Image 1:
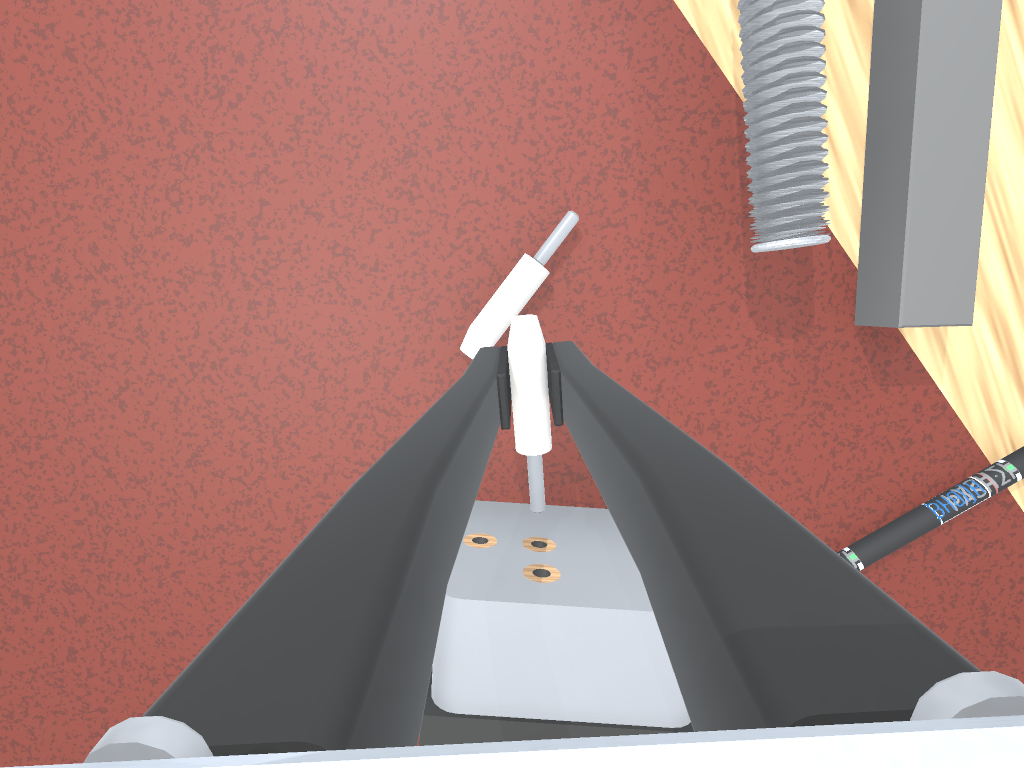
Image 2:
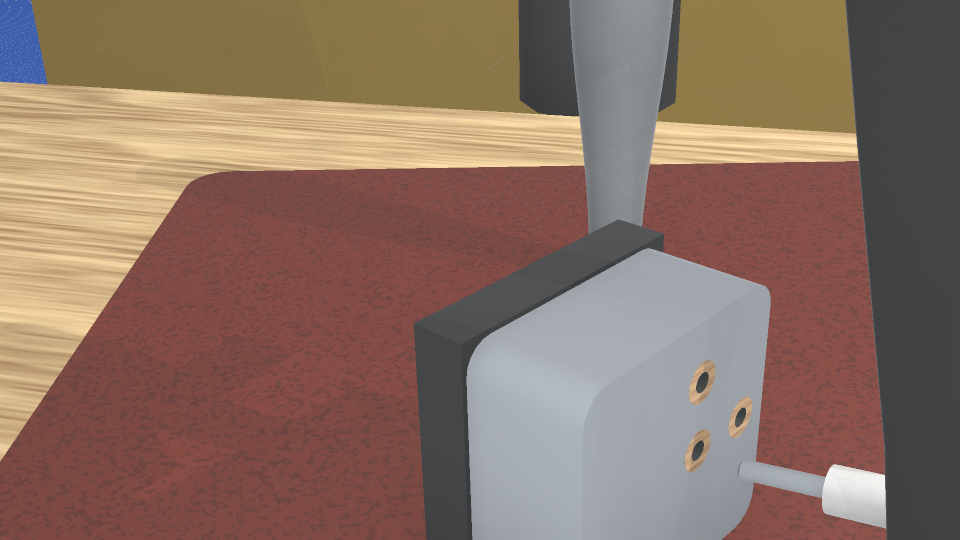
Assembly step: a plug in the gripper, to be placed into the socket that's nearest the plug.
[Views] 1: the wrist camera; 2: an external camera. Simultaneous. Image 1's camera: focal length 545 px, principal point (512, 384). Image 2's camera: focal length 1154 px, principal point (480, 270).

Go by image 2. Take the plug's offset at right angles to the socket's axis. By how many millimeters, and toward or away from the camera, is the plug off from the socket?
0.9 mm away from the camera.

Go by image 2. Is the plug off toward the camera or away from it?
away

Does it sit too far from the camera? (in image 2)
Yes.

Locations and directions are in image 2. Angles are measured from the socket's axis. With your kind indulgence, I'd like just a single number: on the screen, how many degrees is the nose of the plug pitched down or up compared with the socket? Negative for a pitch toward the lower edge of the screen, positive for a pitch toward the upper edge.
-11°

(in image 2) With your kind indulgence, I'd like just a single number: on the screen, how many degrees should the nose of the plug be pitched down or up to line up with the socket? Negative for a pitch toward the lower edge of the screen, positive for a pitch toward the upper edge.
+11°

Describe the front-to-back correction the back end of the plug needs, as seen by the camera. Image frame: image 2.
Leaning toward the camera
